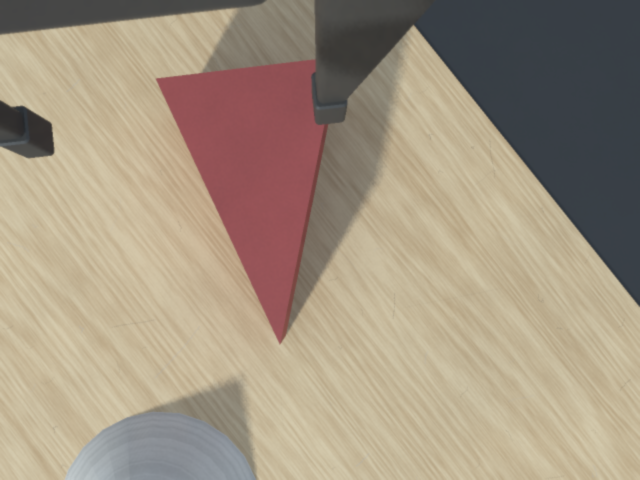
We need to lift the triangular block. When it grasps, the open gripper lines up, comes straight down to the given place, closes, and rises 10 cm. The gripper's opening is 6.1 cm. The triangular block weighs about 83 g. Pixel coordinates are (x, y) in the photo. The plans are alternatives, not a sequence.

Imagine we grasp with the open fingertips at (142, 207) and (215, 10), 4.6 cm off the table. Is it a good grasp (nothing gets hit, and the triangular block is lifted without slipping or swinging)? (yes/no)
no

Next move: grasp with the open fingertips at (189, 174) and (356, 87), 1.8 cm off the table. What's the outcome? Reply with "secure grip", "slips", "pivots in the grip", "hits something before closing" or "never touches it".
secure grip

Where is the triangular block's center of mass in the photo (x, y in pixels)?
(262, 169)

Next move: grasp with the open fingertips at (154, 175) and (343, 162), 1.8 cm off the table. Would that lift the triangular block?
Yes.

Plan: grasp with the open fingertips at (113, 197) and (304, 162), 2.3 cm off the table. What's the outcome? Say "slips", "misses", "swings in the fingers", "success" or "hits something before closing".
hits something before closing

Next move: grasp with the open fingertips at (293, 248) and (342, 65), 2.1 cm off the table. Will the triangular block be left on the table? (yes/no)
yes

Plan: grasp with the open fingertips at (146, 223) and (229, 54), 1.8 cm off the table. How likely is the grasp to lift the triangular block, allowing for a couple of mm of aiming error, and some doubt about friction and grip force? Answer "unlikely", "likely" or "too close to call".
too close to call
